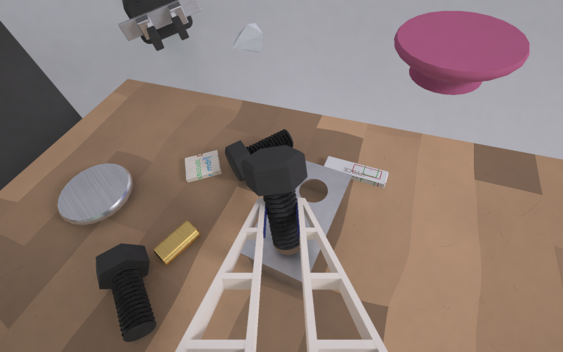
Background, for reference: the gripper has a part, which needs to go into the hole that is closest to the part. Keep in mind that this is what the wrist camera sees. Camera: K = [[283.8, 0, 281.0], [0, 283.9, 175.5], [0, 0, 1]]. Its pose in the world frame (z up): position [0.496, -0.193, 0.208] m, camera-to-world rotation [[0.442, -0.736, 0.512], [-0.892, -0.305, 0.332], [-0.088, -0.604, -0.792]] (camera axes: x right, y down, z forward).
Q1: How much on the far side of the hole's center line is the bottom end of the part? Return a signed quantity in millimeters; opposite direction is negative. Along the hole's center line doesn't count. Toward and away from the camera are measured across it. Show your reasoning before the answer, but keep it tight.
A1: Bottom at x=288, y=240, hole at x=288, y=239
Gap along the axis ≈ 7.9 mm
Pushed straight in, it lands at x=289, y=245
Its miss has a component of 6.2 px toward the camera
Scale that way ≈ 1.4 px/mm
Offset = 6.2 / 1.4 = 4.4 mm
Final answer: -4.4
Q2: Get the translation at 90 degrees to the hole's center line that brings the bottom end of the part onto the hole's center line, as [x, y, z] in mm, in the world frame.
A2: [3.8, 2.3, 0.0]
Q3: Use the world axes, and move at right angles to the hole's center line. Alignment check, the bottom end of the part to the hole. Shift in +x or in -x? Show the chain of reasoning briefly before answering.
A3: Move right ≈ 0.3 mm, along [0.56, -0.83, 0.00]
Move away from the camera ≈ 4.4 mm, along [0.83, 0.56, 0.00]
x: 0.3 × 0.56 + 4.4 × 0.83 = 3.8 mm
Final answer: +x
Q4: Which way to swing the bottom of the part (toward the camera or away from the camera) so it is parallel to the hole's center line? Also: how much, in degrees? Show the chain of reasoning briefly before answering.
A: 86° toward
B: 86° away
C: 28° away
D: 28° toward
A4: If it were straight, the part would be seen about 25° from end-on
It's seen about 53° from end-on
Its tail end leans 53 - 25 = 28° away from the camera, so its bottom points toward the camera
Final answer: C
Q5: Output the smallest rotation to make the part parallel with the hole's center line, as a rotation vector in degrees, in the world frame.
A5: [17, -22, 0]
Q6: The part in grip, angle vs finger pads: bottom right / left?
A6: right
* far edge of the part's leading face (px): x=287, y=232
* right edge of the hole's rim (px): x=304, y=236
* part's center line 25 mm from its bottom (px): x=281, y=207
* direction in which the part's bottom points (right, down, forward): [0.17, 0.89, 0.42]
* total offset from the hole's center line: 4.5 mm
